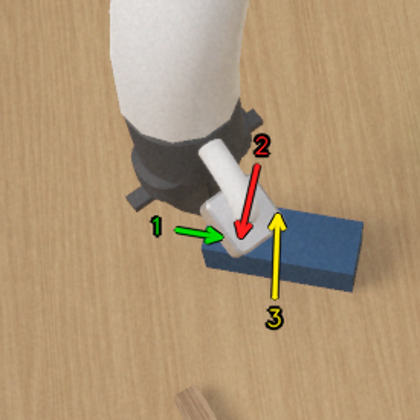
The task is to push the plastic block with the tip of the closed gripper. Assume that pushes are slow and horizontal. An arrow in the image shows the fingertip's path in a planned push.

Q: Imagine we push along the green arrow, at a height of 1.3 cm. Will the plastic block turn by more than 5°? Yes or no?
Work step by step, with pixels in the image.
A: The push goes from [177, 229] to [220, 237].
In the image, it goes mostly right.
The center of mass is at [283, 245].
The push's line passes through the center of mass.
Pushing right, through the center of mass, slides it with almost no turn.
Answer: No
